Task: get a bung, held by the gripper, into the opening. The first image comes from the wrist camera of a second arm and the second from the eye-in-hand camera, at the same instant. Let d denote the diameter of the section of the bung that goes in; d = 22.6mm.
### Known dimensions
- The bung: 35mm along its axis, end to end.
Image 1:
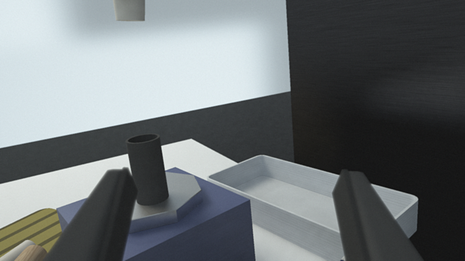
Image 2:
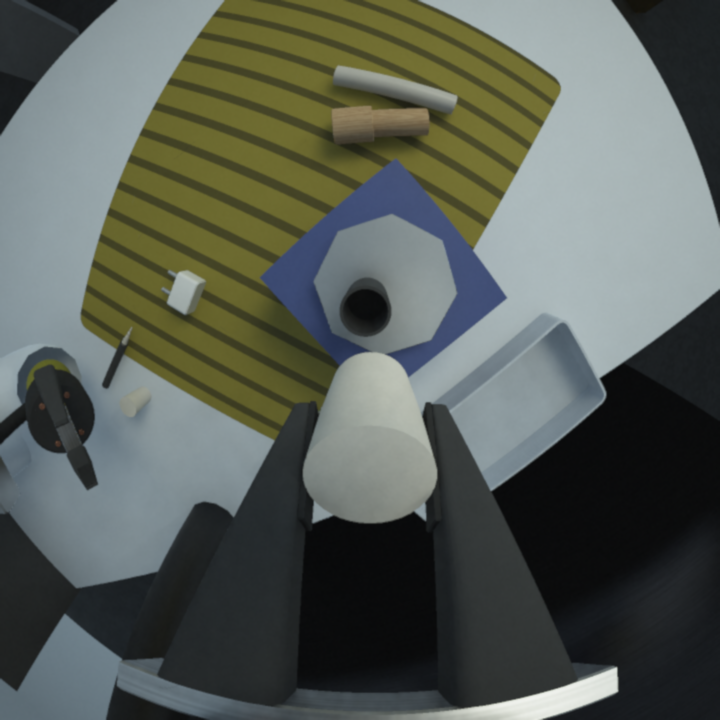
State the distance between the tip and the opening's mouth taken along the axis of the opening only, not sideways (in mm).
87.8
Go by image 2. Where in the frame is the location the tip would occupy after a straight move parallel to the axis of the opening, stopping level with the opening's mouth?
[371, 320]
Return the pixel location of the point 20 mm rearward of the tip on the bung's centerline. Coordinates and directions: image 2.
[370, 431]
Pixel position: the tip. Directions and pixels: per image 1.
[130, 20]
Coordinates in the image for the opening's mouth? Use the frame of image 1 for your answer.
[142, 138]
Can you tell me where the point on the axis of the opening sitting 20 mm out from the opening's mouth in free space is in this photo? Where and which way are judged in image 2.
[364, 319]
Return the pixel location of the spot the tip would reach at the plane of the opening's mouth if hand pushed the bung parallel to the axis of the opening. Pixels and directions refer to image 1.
[149, 136]
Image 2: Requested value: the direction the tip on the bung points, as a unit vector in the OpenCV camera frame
[0.01, -0.40, 0.91]
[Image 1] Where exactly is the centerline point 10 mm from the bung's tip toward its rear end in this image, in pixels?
[129, 6]
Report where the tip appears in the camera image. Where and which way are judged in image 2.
[370, 387]
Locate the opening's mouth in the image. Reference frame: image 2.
[365, 311]
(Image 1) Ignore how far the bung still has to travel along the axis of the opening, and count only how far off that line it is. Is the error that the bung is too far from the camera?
Yes
